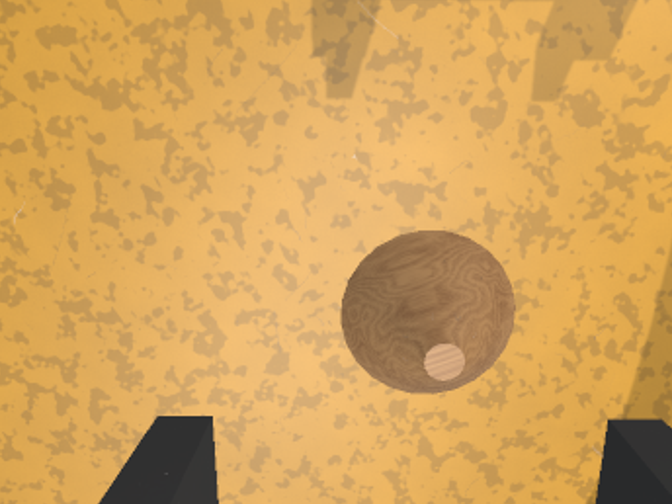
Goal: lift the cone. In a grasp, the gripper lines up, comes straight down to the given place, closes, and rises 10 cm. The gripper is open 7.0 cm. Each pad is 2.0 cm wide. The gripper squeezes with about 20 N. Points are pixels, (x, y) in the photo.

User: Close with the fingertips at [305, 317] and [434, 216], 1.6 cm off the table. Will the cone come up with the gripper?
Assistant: No.
